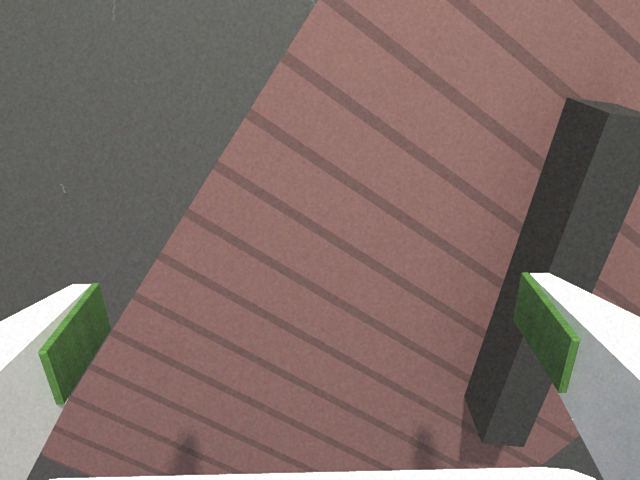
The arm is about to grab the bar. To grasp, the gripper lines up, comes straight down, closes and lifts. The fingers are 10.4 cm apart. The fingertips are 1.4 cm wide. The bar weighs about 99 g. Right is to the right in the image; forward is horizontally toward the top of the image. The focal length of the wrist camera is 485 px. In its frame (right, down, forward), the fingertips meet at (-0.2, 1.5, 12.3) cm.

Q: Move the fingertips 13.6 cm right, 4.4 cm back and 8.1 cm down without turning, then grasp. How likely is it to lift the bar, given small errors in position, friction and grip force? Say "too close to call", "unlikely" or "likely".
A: likely

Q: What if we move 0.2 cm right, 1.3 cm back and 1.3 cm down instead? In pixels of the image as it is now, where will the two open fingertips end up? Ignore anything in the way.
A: (137, 317) and (497, 308)

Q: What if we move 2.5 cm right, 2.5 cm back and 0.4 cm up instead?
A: (213, 390) and (599, 381)

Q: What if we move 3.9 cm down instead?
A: (152, 238) and (471, 230)

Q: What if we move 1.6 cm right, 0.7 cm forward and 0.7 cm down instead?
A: (170, 269) and (571, 259)
